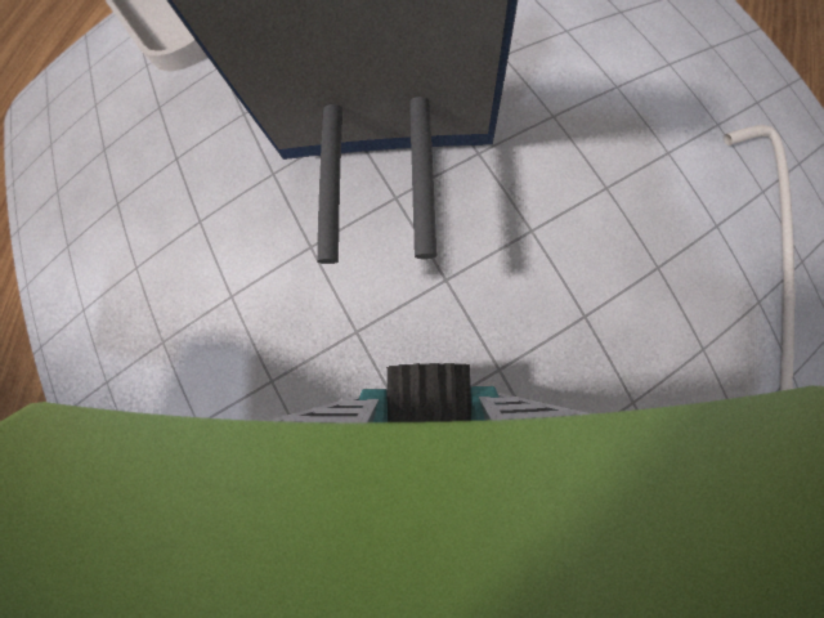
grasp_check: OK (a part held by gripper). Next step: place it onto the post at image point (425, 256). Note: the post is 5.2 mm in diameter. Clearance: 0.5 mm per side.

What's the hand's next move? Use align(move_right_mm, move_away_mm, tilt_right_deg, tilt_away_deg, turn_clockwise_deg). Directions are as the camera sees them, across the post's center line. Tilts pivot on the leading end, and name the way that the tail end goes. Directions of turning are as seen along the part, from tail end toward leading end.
align(0.3, -11.2, 0, 3, 0)
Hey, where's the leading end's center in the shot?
(428, 366)
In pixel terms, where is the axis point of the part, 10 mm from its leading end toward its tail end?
(429, 406)
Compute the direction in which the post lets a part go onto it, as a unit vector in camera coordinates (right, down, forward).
[-0.03, -0.99, 0.15]
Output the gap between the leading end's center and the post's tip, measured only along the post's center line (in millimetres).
25.1
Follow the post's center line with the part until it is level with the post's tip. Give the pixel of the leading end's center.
(424, 267)
